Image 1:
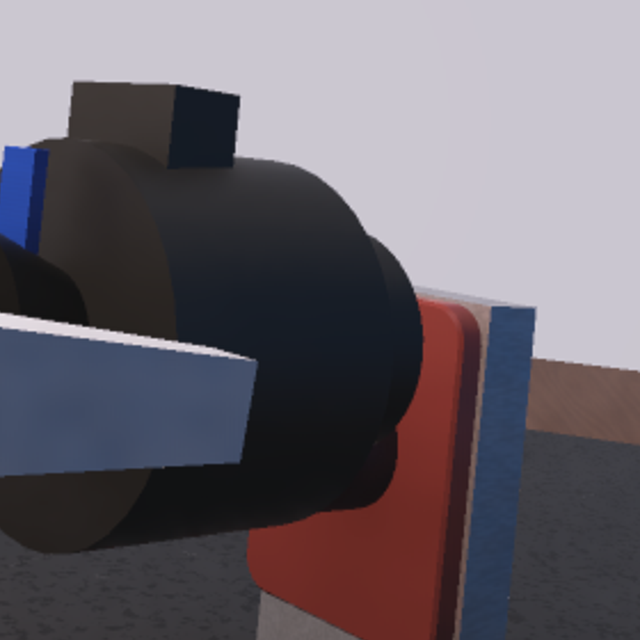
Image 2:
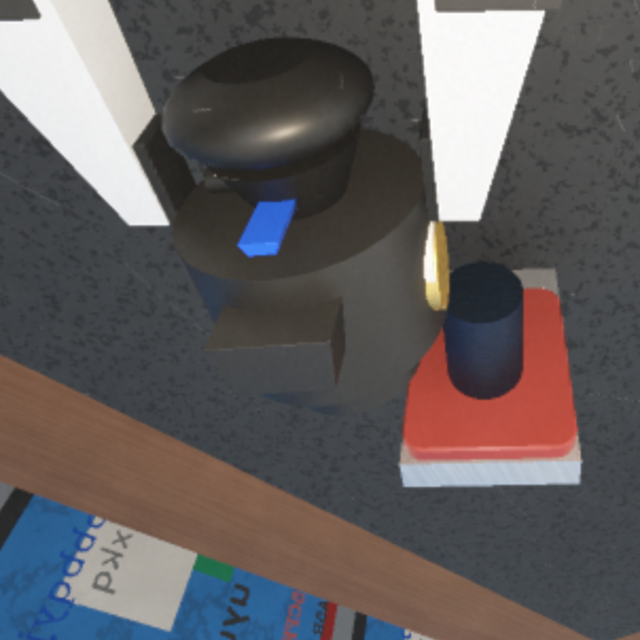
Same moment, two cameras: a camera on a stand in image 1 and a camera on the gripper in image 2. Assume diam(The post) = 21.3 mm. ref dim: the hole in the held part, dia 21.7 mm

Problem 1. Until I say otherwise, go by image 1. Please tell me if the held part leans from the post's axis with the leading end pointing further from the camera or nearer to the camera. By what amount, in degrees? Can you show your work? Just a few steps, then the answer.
If it were straight, the held part would be seen about 47° from end-on
It's seen about 43° from end-on
Its back end leans 47 - 43 = 4° nearer to the camera, so its leading end points further from the camera
Answer: 4 degrees further
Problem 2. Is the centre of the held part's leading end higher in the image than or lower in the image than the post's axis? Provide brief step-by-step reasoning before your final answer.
Leading end at (338, 338), post at (204, 448)
Gap along the axis ≈ 1.4 mm
Pushed straight on, it lands at (346, 338)
Its miss has a component of 105.8 px toward the top of the picture
Scale that way ≈ 7.26 px/mm
Offset = 105.8 / 7.26 = 14.6 mm
Answer: Higher
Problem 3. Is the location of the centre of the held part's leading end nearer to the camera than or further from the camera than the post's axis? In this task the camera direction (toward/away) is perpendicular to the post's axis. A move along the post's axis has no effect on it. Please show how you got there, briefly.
Image 1: leading end at (338, 338), post at (204, 448)
Image 2: leading end at (357, 357), post at (481, 291)
Let g be the gap along the axis, d the offset away from image 1's camera, and s the offset downward in image 1
s ≈ -14.6 mm
In image 1 it looks -18.3 mm out along the axis: 0.8 g + 0.61 d + 0.03 s = -18.3
In image 2 it looks -28.5 mm across the axis (right is positive): 0.99 d - 0.17 s = -28.5
Solving: g = 1.5 mm, d = -31.3 mm
Answer: Nearer
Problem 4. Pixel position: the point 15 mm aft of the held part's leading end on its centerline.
(255, 339)
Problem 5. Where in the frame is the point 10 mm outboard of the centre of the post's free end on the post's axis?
(149, 451)
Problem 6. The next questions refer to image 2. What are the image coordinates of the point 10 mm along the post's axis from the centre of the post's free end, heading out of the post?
(479, 261)
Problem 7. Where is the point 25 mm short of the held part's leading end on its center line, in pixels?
(331, 277)
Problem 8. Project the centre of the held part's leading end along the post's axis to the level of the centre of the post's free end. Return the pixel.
(358, 361)
